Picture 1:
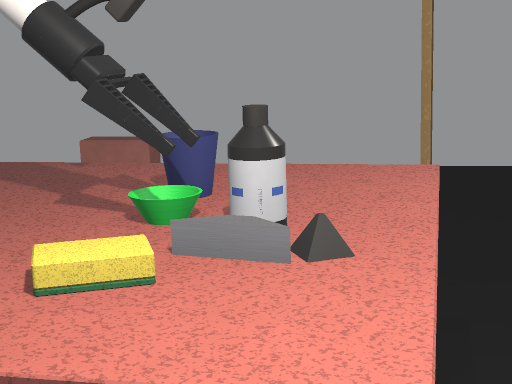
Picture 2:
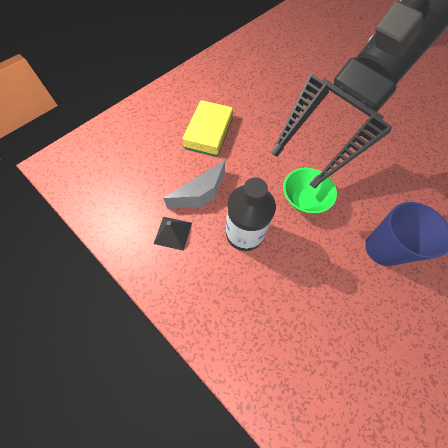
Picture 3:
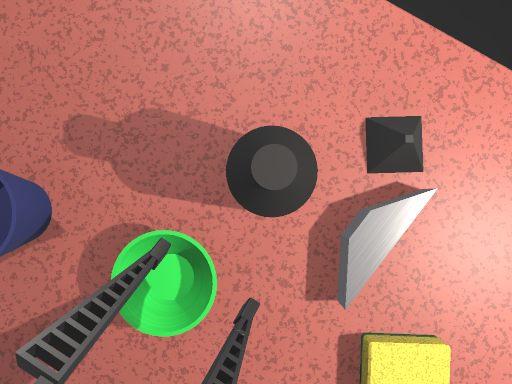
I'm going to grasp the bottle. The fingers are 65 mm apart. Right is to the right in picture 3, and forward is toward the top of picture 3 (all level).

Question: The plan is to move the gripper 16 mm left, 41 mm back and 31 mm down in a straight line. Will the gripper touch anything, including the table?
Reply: No.
